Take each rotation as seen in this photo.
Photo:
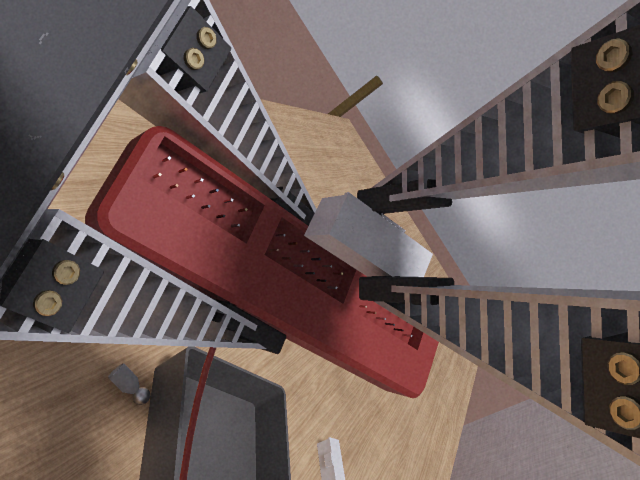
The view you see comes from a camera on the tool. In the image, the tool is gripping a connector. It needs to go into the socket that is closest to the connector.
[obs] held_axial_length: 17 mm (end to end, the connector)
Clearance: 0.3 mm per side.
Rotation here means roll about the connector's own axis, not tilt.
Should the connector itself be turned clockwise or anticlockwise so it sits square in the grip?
anticlockwise
